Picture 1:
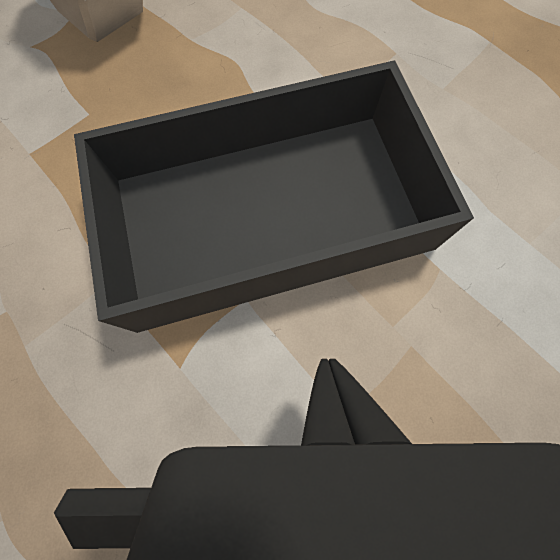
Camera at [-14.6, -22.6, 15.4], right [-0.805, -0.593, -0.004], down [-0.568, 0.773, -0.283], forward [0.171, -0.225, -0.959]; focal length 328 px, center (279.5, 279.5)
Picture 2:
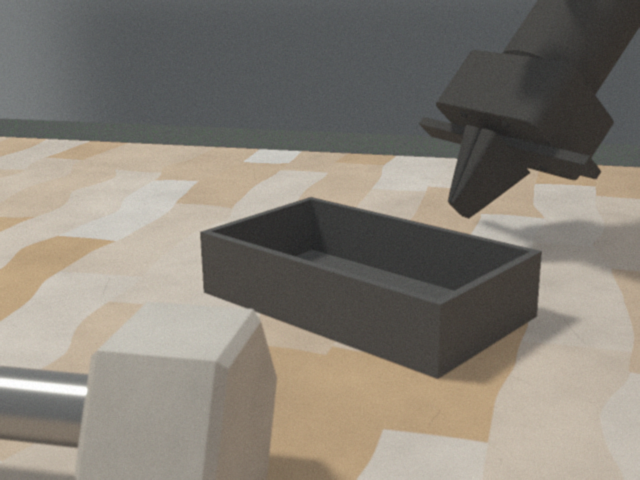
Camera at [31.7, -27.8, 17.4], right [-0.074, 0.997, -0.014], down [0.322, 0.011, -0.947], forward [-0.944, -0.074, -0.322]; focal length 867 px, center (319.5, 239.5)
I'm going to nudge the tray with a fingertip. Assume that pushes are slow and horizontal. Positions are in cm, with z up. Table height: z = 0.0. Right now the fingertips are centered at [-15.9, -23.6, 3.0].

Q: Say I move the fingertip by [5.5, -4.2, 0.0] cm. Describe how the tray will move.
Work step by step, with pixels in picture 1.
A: The push goes from [326, 376] to [274, 210].
In picture 1, it goes mostly up.
The center of mass is at [267, 201]. Projected to the push's height, it's at [265, 180].
The push's line passes through the center of mass.
Pushing up, through the center of mass, slides it with almost no turn.
Answer: It slides along with almost no turn.

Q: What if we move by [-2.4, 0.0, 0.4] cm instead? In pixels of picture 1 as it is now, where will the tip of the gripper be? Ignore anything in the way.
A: [386, 419]

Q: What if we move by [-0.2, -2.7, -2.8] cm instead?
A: [356, 329]

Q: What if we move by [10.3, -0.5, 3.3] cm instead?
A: [82, 165]

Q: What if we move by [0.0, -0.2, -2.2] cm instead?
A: [322, 372]
